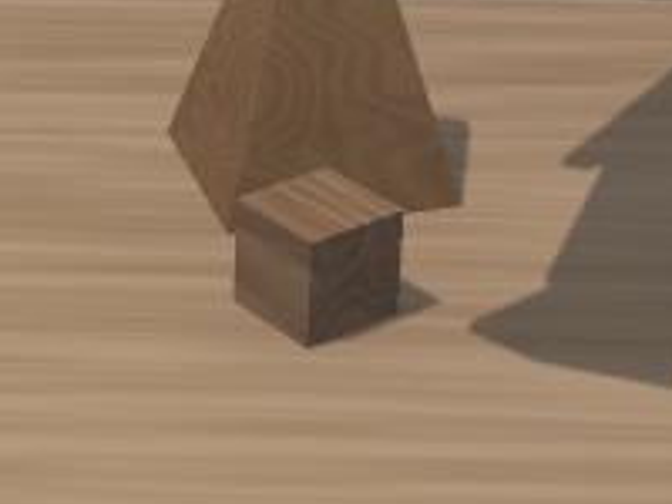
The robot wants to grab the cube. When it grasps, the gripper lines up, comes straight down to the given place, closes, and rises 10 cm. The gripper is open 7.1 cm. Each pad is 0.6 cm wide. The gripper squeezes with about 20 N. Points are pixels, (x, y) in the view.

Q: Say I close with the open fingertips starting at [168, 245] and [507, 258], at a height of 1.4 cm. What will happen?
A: It's held firmly, and lifts cleanly.
